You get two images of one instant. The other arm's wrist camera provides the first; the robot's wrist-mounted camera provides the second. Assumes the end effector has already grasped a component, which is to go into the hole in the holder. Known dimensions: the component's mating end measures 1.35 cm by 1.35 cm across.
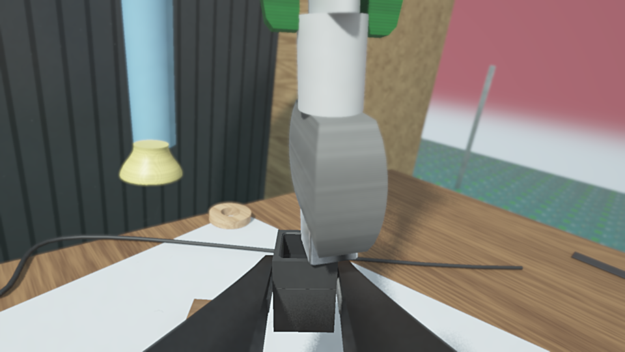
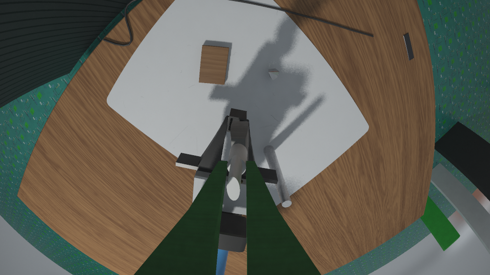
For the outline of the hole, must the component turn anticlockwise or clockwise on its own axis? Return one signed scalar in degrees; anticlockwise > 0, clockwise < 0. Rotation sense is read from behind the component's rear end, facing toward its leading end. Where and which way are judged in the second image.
-11.6
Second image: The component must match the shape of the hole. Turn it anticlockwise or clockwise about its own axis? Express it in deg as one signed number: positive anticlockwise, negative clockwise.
-11.6
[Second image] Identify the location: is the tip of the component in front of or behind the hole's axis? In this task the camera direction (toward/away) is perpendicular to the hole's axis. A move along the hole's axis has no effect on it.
behind
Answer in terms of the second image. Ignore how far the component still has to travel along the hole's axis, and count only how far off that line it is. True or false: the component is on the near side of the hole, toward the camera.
False
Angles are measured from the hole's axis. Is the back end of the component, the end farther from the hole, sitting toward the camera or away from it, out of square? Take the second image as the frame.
Away from it
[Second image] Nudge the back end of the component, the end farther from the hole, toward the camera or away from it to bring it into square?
Toward the camera
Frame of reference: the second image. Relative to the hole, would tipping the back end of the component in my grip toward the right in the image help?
Yes
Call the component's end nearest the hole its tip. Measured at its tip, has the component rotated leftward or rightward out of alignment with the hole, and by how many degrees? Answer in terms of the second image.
Rightward, 2.1°
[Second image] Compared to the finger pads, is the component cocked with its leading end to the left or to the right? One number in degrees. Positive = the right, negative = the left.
+3.3
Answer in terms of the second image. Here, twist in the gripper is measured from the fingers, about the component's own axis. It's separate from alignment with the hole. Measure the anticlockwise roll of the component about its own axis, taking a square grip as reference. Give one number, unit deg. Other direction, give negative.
+0.1
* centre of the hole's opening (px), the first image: (305, 244)
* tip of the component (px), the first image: (328, 248)
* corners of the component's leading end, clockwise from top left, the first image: (301, 238), (343, 233), (357, 258), (310, 265)
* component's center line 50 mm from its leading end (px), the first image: (331, 61)
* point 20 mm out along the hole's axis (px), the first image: (306, 180)
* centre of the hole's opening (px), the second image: (236, 125)
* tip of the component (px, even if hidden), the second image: (241, 130)
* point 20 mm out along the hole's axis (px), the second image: (235, 134)
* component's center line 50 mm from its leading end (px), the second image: (237, 159)
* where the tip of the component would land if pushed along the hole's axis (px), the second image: (241, 129)
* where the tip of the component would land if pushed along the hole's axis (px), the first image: (328, 251)
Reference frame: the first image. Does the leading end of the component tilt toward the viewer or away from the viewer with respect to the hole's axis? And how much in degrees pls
away, 4.1°
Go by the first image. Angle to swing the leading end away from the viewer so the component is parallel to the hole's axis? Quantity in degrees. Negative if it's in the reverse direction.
-4.1
